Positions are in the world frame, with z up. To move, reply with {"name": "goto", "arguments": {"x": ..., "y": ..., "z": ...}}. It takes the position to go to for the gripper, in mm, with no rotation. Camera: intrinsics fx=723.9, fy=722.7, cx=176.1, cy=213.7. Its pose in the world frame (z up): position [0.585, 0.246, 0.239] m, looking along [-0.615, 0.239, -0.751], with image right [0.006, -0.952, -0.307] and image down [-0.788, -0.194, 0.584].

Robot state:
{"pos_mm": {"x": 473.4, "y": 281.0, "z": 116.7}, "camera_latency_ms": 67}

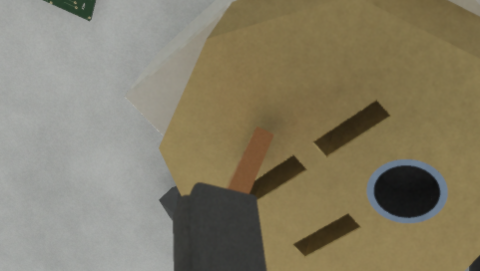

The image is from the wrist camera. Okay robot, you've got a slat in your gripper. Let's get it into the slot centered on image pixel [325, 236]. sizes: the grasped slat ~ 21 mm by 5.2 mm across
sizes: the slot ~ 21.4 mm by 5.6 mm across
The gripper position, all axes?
{"x": 473.4, "y": 281.0, "z": 116.7}
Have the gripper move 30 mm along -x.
{"name": "goto", "arguments": {"x": 443.4, "y": 281.0, "z": 116.7}}
